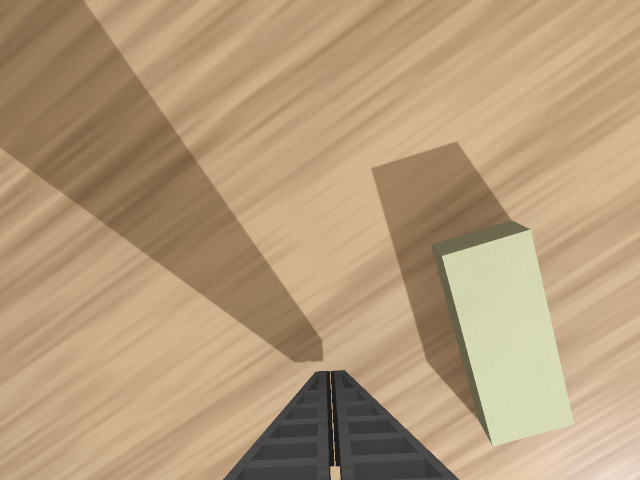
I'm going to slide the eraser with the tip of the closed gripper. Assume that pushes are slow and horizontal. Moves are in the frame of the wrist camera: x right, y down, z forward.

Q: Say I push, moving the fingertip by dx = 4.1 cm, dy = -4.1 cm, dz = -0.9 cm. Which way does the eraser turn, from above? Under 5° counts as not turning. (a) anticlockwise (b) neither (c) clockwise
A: c

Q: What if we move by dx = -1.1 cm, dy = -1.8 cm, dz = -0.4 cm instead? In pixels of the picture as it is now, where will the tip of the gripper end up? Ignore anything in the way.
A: [291, 317]

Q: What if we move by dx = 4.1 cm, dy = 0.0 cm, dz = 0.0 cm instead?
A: [479, 381]

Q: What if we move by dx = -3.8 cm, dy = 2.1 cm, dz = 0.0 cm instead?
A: [193, 459]
